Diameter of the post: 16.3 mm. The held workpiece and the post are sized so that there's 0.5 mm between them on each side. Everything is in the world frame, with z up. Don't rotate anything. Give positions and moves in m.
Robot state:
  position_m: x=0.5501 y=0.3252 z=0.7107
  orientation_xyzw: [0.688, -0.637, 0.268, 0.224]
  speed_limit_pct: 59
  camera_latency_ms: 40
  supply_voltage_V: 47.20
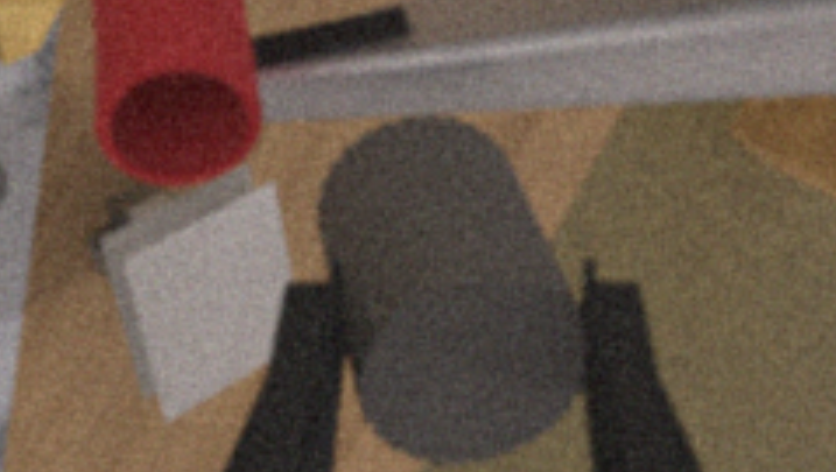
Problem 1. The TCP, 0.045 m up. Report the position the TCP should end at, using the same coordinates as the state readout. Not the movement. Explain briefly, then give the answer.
Now at x=0.5501 y=0.3252 z=0.7107
Move by x=0.0000 y=0.0000 z=0.0450
x: 0.5501 + 0.0000 = 0.5501
y: 0.3252 + 0.0000 = 0.3252
z: 0.7107 + 0.0450 = 0.7557
So: x=0.5501 y=0.3252 z=0.7557
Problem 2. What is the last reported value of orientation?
[0.688, -0.637, 0.268, 0.224]
